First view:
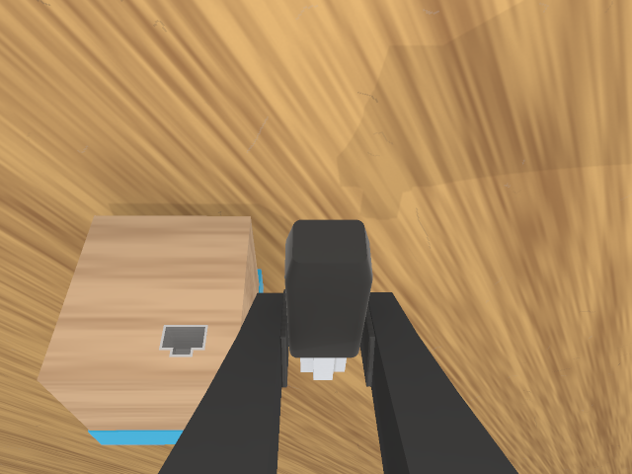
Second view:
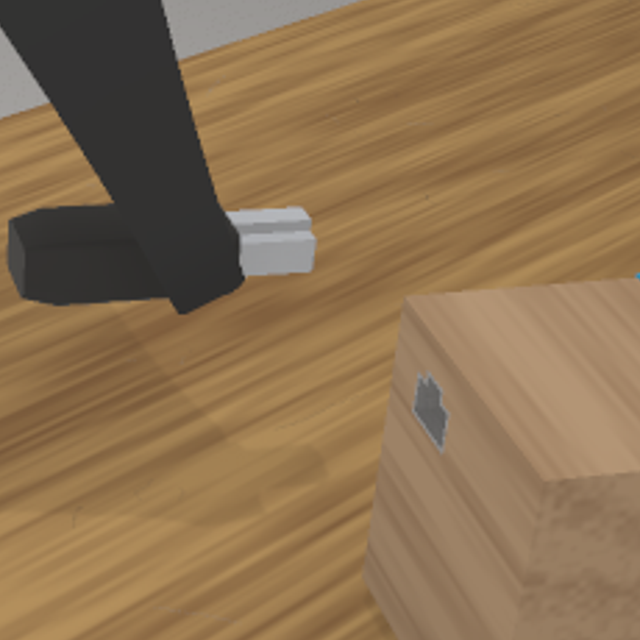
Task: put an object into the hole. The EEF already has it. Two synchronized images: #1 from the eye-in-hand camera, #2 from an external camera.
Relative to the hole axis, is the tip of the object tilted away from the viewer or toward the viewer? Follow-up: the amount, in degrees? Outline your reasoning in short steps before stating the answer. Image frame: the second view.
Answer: If it were straight, the object would be seen about 70° from end-on
It's seen about 70° from end-on
Its rear end leans 70 - 70 = 0°
=> 0 degrees
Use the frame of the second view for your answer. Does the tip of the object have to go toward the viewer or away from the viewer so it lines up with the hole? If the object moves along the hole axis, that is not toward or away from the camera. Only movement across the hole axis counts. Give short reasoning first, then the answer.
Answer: The second view: tip at [304, 240], hole at [430, 412]
The first view: tip at [322, 360], hole at [183, 337]
Let g be the gap along the axis, d the offset away from the second view's camera, and s the offset downward in the second view
s ≈ -31.6 mm
In the second view it looks 19.1 mm out along the axis: 0.92 g + 0.39 d + 0.02 s = 19.1
In the first view it looks 30.7 mm across the axis (right is positive): 1.0 d - 0.09 s = 30.7
Solving: g = 9.6 mm, d = 27.9 mm
=> Toward
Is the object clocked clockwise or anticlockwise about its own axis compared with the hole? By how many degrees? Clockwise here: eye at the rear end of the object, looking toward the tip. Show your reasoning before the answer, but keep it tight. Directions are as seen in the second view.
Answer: Across its tip, its midline runs from [301, 261] to [307, 218]
Matched to the hole, that would run from [301, 261] to [307, 218]
So it's rolled about 0°
=> 0 degrees
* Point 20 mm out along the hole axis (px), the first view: [169, 302]
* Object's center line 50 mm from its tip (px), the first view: [328, 251]
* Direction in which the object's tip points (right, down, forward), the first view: [-0.01, 0.61, 0.79]
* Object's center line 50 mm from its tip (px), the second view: [34, 257]
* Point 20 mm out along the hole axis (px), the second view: [317, 423]
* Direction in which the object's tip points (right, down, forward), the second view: [0.97, -0.06, 0.25]
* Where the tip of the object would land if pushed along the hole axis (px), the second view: [353, 236]
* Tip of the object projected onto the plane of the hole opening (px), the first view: [321, 375]
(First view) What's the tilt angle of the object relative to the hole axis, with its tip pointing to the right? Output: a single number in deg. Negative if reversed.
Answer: 1
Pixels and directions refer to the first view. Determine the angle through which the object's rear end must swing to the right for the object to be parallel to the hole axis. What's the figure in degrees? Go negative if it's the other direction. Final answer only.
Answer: 1
